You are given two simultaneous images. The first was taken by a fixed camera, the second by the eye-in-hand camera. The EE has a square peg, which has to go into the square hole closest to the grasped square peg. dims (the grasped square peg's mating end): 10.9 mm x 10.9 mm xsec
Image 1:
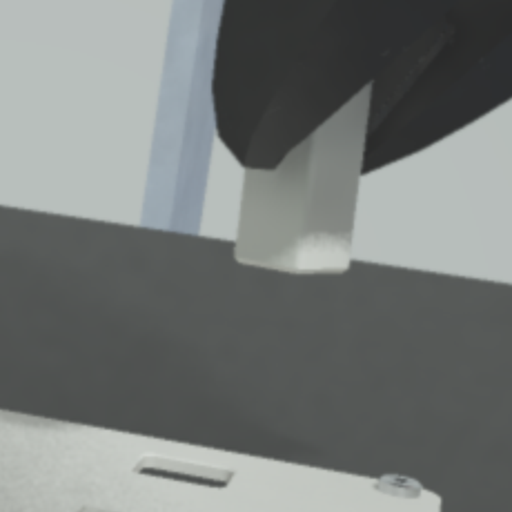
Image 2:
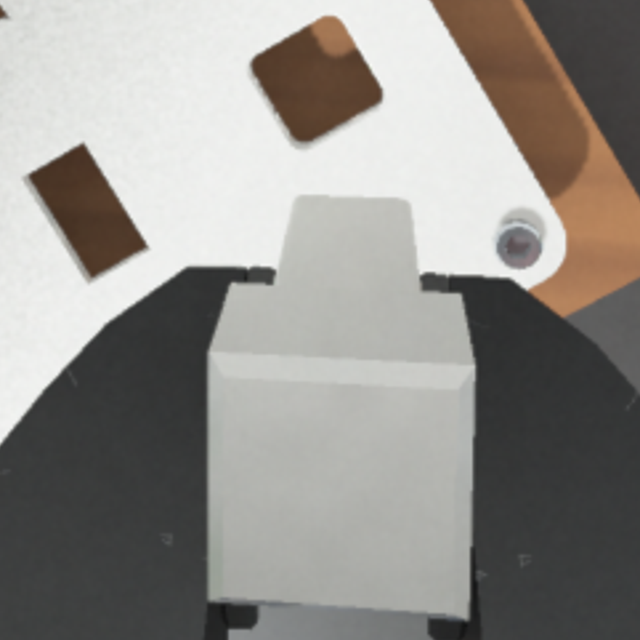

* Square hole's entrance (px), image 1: (183, 470)
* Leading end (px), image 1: (290, 267)
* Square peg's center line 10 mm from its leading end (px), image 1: (300, 188)
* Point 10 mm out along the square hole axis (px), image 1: (194, 396)
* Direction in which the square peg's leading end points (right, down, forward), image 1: [-0.09, 0.98, 0.17]
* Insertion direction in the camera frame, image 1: [-0.13, 0.97, 0.19]
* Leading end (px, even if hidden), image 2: (351, 252)
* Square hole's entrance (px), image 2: (316, 81)
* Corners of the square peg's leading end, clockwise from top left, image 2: (299, 199), (405, 203), (403, 306), (298, 301)
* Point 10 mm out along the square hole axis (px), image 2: (312, 104)
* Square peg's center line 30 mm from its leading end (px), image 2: (342, 412)
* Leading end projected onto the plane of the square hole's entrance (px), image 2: (352, 156)
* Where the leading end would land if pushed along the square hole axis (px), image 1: (255, 485)
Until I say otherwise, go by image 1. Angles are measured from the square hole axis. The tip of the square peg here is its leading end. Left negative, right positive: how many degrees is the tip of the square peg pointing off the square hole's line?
2°
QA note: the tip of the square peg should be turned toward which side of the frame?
Left
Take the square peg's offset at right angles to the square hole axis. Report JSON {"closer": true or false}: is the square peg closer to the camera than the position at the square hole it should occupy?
{"closer": true}
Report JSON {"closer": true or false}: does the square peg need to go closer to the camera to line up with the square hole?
{"closer": false}
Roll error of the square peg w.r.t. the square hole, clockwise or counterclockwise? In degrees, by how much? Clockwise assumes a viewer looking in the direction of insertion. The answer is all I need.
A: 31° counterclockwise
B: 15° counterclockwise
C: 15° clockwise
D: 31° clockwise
D
